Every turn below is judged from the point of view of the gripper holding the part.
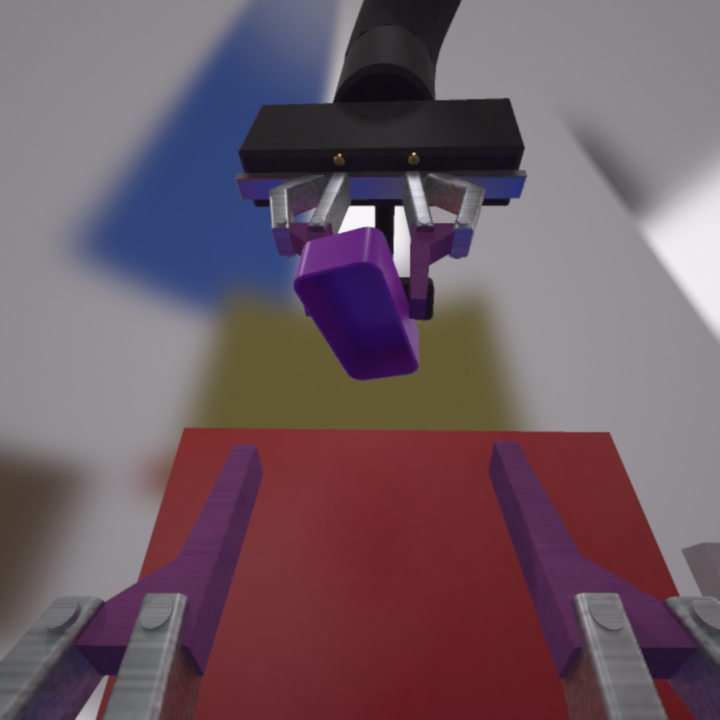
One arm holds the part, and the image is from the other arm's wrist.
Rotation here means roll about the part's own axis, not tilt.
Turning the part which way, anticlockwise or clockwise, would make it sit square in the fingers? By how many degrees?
anticlockwise, 17 degrees
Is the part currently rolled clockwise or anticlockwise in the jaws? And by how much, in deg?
clockwise, 17 degrees
